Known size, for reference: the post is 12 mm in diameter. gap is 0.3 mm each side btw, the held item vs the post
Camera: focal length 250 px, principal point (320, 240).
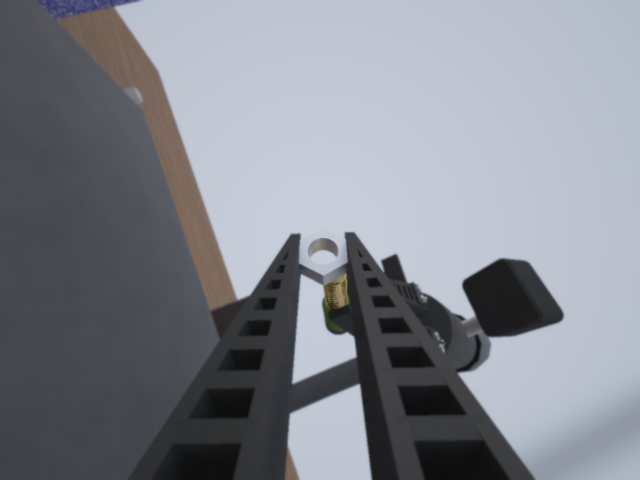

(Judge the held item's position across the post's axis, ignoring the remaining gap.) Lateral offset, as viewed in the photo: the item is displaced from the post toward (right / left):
Left
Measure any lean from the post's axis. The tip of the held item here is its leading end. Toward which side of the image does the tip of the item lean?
Left
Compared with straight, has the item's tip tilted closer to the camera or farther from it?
Farther from the camera.
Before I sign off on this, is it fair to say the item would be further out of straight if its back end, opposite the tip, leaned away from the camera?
No
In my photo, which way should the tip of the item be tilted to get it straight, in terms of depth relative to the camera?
Toward the camera
